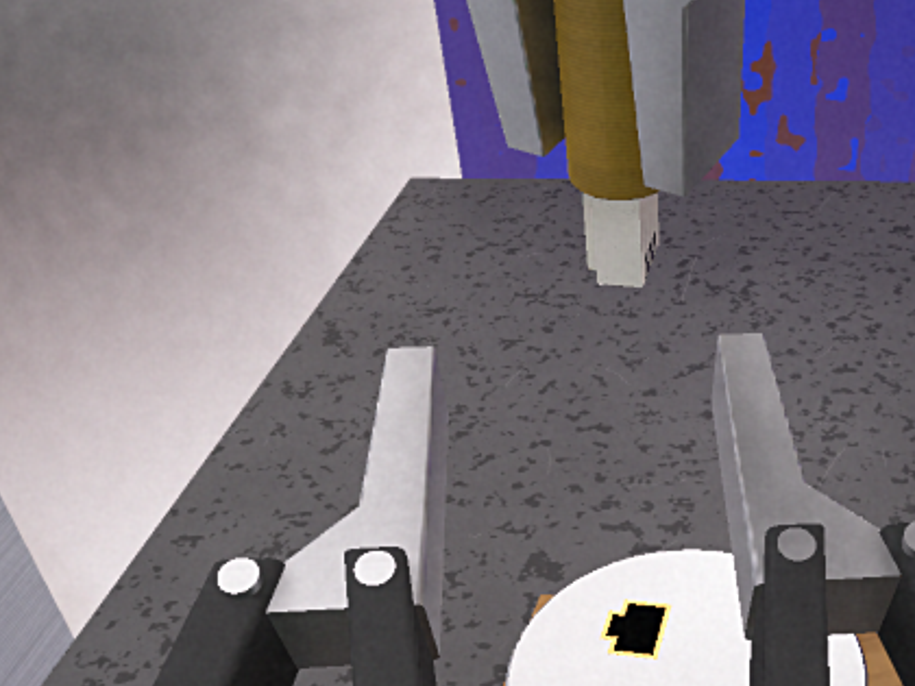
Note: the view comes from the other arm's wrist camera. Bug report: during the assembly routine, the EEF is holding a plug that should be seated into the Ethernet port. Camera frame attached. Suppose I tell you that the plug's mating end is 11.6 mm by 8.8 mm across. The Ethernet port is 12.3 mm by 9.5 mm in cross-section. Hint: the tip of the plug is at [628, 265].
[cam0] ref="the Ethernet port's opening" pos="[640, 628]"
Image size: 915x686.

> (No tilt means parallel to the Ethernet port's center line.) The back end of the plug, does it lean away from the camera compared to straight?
No
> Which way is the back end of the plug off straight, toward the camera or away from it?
Toward the camera, by 6°.
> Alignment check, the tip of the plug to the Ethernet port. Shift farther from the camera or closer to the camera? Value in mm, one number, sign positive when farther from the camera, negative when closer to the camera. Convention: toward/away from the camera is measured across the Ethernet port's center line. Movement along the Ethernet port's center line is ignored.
-4.3
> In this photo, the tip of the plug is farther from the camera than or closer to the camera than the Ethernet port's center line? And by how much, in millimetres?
4.3 mm farther
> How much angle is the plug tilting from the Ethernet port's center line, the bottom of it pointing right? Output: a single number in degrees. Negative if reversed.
-1
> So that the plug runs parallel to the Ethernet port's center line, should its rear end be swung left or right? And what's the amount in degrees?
1° left
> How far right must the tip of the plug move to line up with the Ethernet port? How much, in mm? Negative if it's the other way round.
-2.3
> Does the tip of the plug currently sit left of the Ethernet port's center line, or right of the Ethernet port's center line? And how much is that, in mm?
2.3 mm right
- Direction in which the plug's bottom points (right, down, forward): [0.01, 0.73, 0.69]
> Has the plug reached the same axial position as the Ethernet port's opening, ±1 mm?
No
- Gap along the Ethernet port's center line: 70.4 mm
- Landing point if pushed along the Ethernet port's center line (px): [651, 611]
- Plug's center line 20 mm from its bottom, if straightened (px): [620, 130]
